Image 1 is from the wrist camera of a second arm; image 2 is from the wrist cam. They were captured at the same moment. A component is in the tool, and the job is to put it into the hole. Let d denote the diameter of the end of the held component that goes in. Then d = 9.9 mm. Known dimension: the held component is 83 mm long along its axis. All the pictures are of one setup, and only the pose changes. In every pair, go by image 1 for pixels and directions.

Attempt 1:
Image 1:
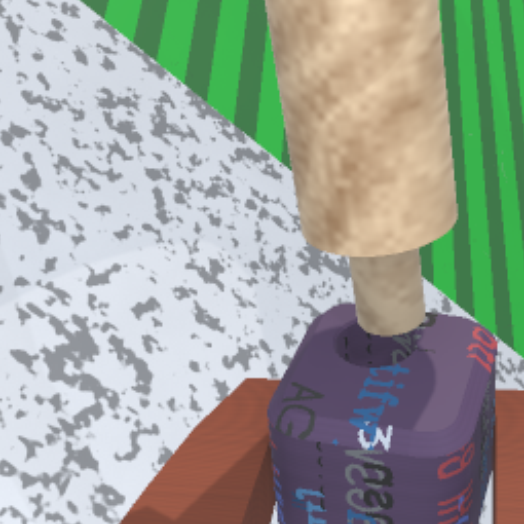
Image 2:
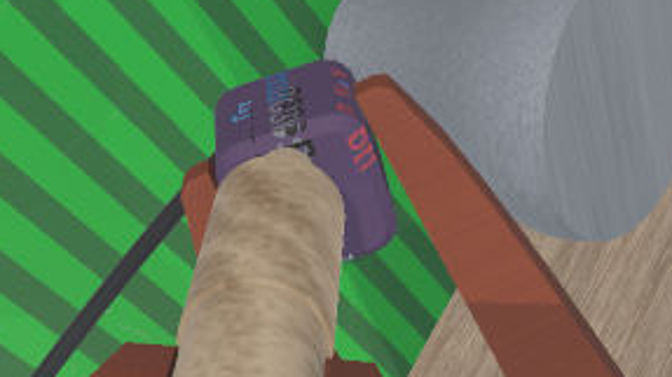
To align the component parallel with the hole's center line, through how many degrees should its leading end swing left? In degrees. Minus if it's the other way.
+5
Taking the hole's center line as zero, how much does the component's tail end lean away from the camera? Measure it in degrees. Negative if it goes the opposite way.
+6
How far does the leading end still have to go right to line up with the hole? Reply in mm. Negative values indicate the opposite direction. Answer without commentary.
-2.5
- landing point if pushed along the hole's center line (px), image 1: (392, 325)
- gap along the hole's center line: 1.2 mm

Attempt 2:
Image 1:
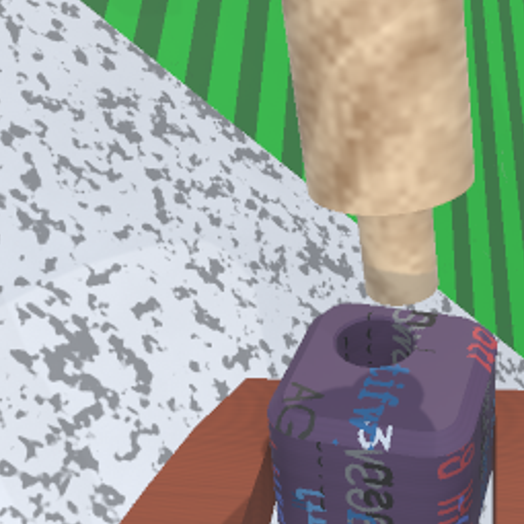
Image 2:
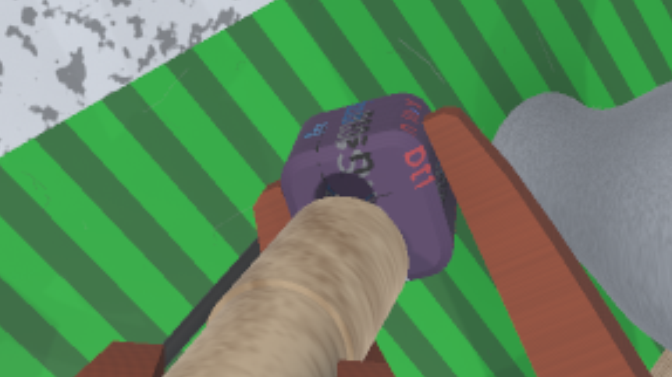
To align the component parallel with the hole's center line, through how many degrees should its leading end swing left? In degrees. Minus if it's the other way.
+4
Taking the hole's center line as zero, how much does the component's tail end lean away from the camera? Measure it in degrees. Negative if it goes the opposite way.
+7
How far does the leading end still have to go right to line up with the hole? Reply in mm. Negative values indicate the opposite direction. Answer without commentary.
-3.9
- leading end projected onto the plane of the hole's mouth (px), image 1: (403, 352)
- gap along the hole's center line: 10.9 mm

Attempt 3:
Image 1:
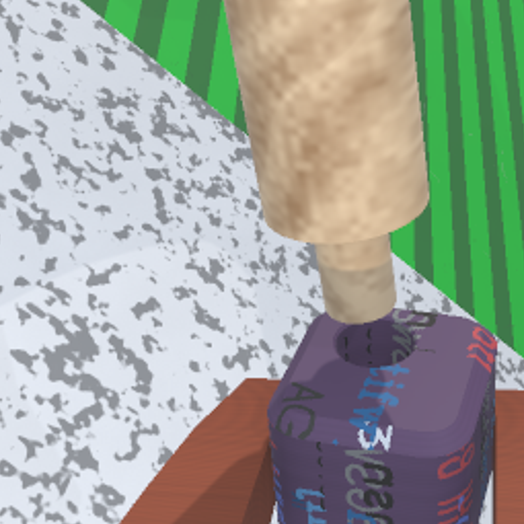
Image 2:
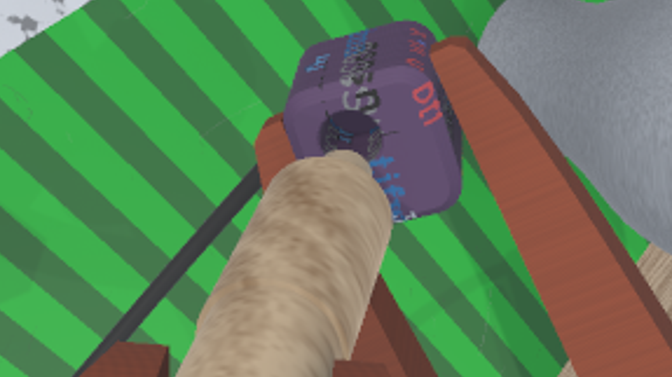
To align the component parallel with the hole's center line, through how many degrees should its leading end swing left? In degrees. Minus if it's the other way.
+5
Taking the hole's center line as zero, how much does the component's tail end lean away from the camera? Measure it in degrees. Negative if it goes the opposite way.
+3
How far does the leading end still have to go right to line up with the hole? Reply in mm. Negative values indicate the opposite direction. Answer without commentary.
+1.7
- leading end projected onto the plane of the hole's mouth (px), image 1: (363, 350)
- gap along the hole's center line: 8.0 mm

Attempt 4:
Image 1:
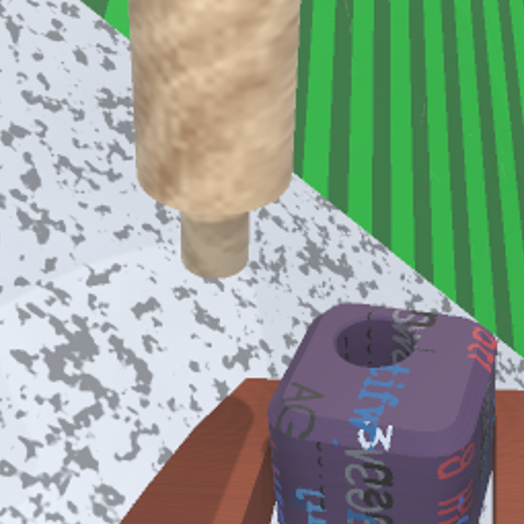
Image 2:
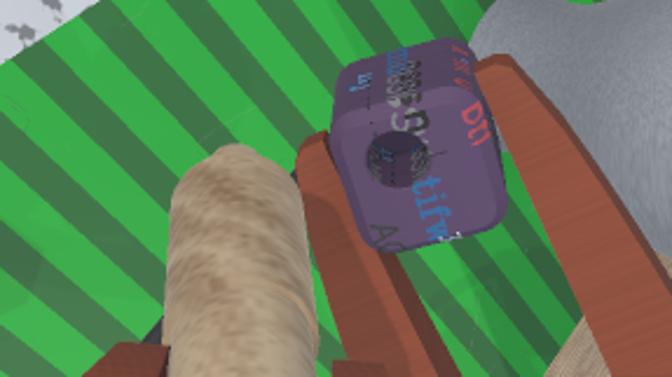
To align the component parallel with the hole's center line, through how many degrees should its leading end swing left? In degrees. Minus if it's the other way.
-6
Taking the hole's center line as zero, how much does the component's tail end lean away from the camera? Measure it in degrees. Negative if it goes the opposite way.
-5
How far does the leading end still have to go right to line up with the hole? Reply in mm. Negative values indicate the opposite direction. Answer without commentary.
+22.0
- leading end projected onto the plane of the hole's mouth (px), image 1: (218, 284)
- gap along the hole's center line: 4.5 mm

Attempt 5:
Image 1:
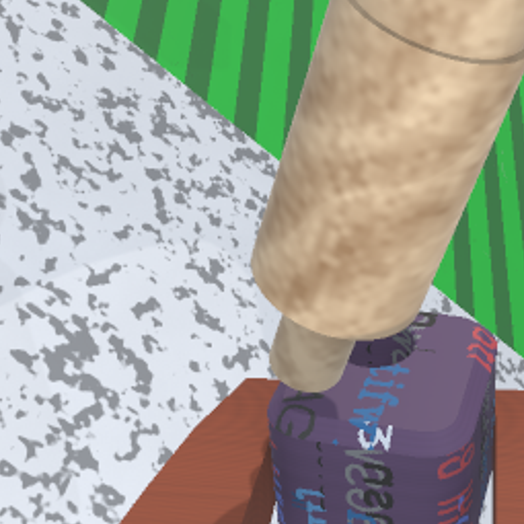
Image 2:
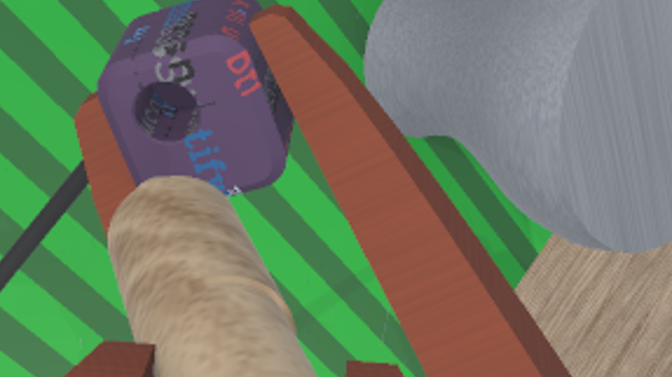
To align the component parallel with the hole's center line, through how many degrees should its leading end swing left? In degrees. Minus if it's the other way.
-18
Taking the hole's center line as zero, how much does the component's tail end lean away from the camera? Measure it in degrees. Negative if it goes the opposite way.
-7
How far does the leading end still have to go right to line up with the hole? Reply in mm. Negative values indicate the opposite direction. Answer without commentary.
+9.6
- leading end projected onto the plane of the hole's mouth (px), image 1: (307, 395)
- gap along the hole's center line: 5.1 mm
